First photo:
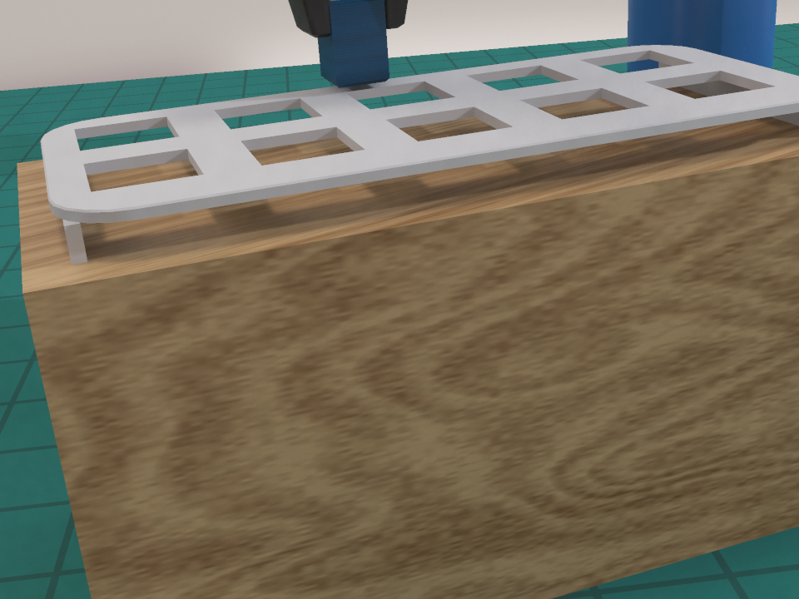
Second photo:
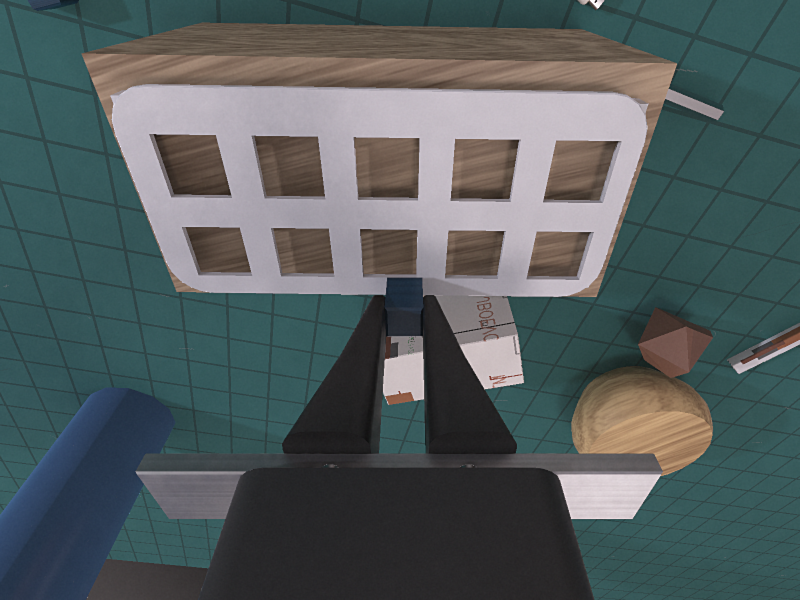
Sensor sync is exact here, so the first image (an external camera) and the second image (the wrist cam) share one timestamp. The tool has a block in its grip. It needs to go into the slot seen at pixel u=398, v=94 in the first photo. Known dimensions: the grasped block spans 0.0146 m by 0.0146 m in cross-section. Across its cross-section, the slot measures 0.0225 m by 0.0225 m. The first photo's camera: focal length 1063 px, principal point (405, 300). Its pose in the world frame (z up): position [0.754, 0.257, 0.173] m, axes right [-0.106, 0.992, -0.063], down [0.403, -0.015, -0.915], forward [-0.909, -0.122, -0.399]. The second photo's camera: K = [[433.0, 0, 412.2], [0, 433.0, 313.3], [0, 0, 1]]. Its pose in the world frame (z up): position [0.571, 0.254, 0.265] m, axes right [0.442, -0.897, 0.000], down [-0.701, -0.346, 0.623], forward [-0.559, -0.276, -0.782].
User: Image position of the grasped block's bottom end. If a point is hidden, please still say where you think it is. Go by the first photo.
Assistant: (355, 80)
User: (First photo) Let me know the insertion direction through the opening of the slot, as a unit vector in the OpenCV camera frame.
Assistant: [0.06, 0.91, 0.40]
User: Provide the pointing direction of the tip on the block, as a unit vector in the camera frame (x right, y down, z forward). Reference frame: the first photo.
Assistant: [0.06, 0.91, 0.40]
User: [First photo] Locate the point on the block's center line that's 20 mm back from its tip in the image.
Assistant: (348, 4)
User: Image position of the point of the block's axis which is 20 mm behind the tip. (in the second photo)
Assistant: (404, 320)
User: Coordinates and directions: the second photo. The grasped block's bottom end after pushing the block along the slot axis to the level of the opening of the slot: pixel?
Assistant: (405, 288)
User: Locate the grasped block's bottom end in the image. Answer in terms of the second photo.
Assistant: (404, 290)
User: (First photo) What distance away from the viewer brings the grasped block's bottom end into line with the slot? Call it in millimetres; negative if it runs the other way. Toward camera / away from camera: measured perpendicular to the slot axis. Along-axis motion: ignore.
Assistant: -14.2
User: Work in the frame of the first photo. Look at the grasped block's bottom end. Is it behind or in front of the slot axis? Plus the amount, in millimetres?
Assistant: behind, 14.2 mm
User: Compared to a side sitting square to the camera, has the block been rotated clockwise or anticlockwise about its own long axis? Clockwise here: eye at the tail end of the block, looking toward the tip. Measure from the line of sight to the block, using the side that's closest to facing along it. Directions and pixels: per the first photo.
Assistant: anticlockwise
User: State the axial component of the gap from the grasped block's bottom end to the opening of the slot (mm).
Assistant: 1.4 mm
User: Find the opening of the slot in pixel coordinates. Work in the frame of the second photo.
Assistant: (389, 254)
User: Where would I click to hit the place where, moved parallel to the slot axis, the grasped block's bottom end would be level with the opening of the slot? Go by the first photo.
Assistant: (355, 85)
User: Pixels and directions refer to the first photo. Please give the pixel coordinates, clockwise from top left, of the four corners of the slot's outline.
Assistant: (344, 92), (424, 81), (455, 97), (370, 109)
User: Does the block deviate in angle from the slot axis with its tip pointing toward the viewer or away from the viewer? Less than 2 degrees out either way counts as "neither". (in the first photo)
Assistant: neither
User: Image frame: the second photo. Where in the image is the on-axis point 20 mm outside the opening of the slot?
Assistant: (386, 282)
